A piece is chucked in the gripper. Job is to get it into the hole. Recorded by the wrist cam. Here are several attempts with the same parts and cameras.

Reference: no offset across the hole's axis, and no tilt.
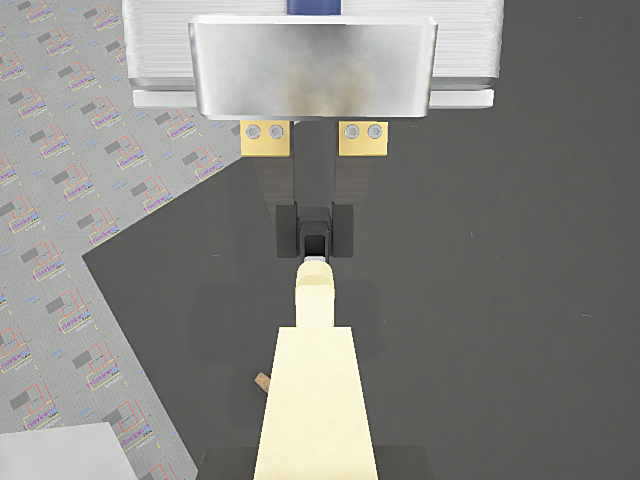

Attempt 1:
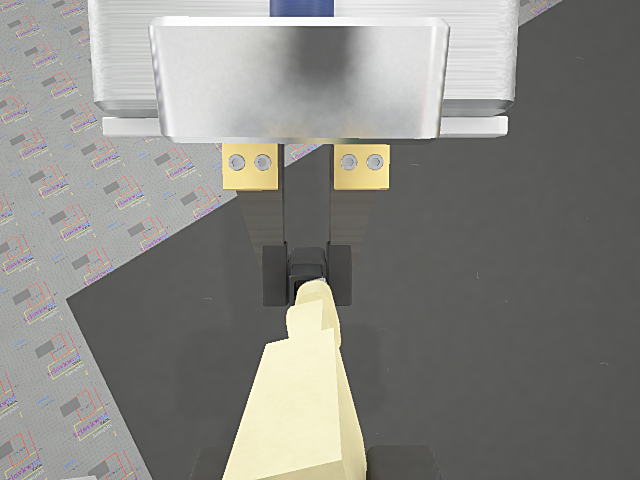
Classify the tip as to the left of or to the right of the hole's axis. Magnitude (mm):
Right, 3.7 mm

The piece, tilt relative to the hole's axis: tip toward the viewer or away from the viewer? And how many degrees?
0°
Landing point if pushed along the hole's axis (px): [318, 294]
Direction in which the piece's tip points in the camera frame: [0.01, -0.14, 0.99]

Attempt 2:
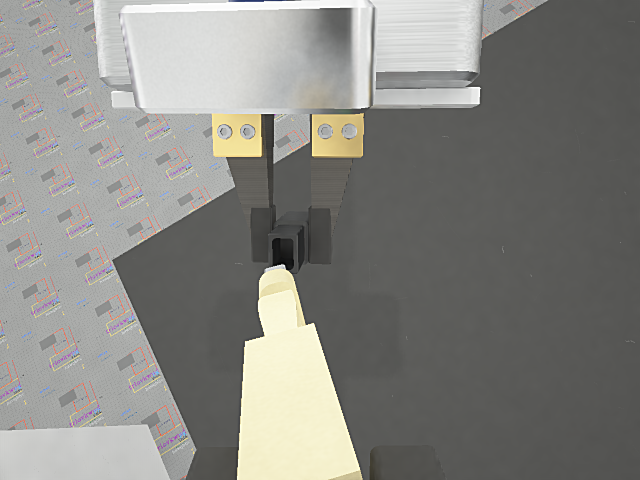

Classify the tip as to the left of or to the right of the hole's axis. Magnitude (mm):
Right, 1.8 mm
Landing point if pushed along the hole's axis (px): [288, 264]
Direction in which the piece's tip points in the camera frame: [-0.13, -0.20, 0.97]

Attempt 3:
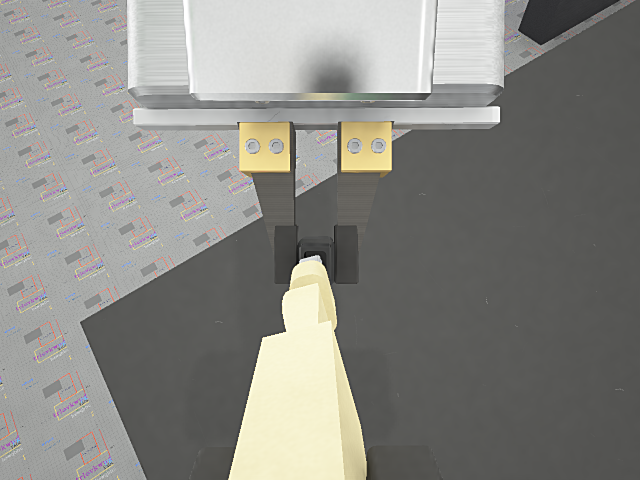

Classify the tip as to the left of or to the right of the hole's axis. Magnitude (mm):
Left, 0.2 mm

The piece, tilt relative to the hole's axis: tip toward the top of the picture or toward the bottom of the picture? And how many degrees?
Up, 11°
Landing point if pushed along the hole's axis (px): [314, 268]
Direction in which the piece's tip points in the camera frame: [-0.01, -0.23, 0.97]

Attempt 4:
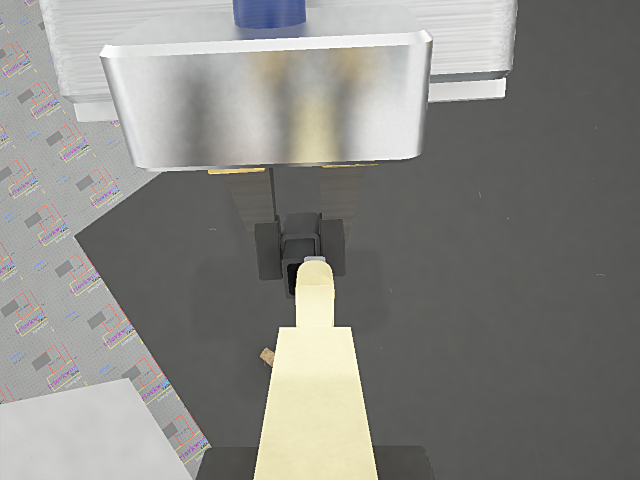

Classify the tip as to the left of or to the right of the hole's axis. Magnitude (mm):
Right, 4.4 mm

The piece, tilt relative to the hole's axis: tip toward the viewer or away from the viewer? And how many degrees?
Away, 7°
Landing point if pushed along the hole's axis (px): [314, 267]
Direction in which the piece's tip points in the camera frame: [-0.01, -0.23, 0.97]
